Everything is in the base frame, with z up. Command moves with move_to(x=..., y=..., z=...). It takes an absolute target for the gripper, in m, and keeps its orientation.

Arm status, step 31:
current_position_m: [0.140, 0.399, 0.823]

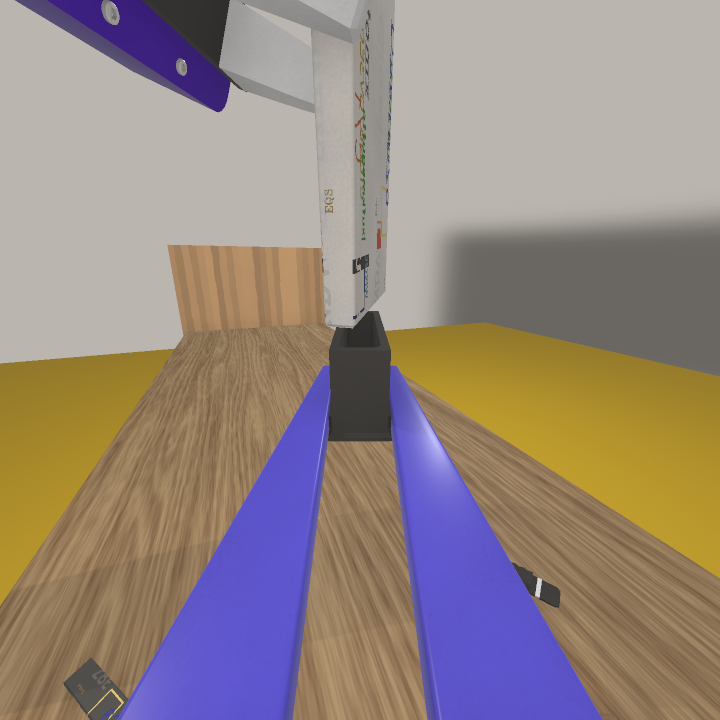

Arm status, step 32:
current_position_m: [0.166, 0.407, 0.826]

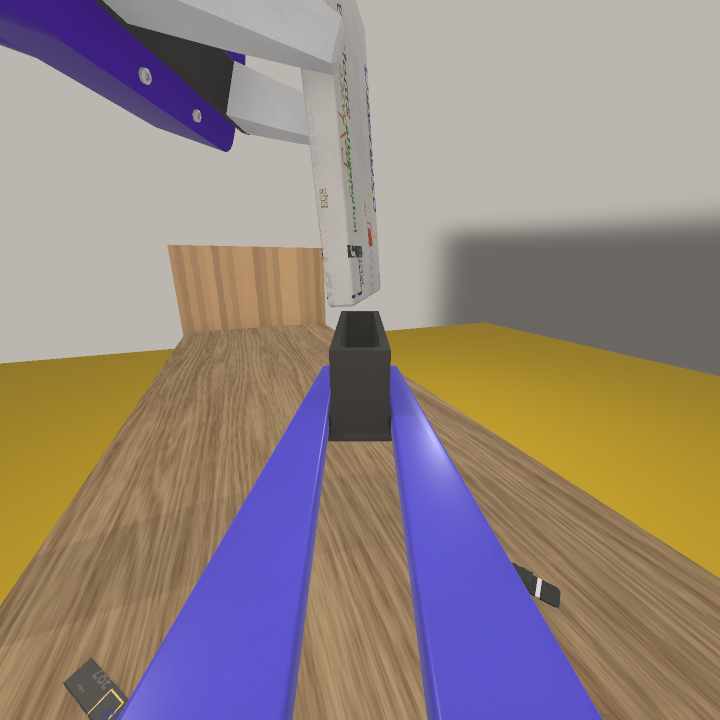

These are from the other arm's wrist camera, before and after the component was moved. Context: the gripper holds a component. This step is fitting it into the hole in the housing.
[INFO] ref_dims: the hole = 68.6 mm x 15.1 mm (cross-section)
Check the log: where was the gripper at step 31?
[0.140, 0.399, 0.823]

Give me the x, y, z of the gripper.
[0.166, 0.407, 0.826]
